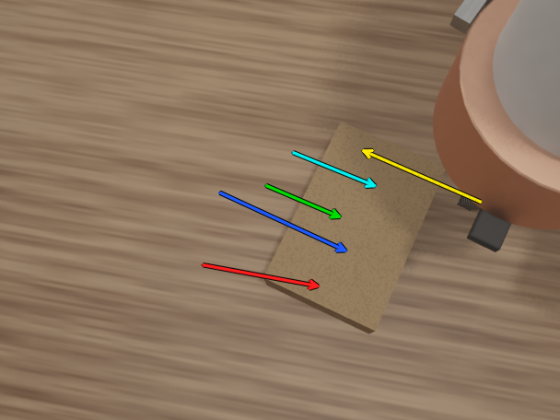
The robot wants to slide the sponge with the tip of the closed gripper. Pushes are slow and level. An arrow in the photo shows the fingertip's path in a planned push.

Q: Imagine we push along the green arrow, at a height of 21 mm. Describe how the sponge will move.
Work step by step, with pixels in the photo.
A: The push goes from [266, 185] to [339, 216].
In the photo, it goes mostly right.
The center of mass is at [354, 227]. Projected to the push's height, it's at [356, 223].
The push's line passes through the center of mass.
Pushing right, through the center of mass, slides it with almost no turn.
Answer: It slides along with almost no turn.
